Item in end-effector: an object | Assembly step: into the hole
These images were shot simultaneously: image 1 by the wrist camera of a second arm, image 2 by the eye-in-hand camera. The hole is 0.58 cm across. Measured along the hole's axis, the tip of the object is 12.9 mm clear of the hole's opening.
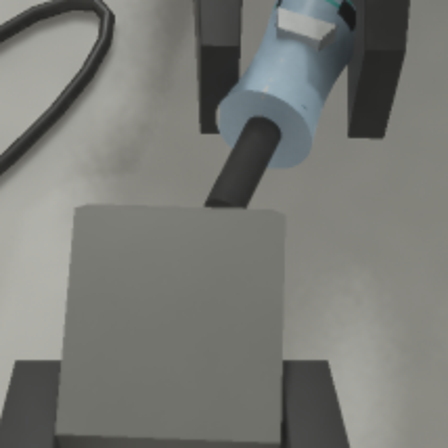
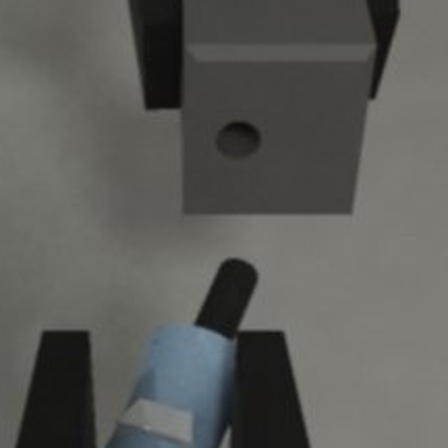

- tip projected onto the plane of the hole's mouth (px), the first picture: (218,299)
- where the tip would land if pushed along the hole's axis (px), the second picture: (235,211)
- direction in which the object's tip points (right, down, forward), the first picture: [-0.39, 0.82, -0.42]
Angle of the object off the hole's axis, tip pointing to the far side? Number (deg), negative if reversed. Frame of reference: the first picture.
-9
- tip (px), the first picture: (221,213)
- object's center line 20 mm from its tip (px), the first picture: (274,110)
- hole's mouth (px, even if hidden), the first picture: (220,257)
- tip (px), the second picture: (239,272)
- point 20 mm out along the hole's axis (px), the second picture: (245,236)
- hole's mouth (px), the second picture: (238,140)
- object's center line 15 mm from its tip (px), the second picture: (202,359)
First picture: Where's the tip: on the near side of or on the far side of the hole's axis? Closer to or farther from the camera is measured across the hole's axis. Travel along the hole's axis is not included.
far side
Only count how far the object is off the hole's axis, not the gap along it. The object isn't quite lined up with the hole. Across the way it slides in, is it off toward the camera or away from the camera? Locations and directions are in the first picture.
away
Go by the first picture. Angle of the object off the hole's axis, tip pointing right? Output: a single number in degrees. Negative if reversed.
-20
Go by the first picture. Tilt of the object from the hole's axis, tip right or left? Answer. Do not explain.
left
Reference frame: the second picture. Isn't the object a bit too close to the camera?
No
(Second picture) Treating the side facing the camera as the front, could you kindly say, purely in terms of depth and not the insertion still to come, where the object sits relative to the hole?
Behind it
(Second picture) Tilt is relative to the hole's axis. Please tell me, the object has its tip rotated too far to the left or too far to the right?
Too far to the right.
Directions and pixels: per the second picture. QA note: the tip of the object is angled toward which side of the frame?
Right
